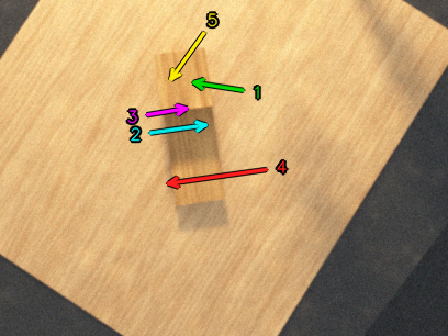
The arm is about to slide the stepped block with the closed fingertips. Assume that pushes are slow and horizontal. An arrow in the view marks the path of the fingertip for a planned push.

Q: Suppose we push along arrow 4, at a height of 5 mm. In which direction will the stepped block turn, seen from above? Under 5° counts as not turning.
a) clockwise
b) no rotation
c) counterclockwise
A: a
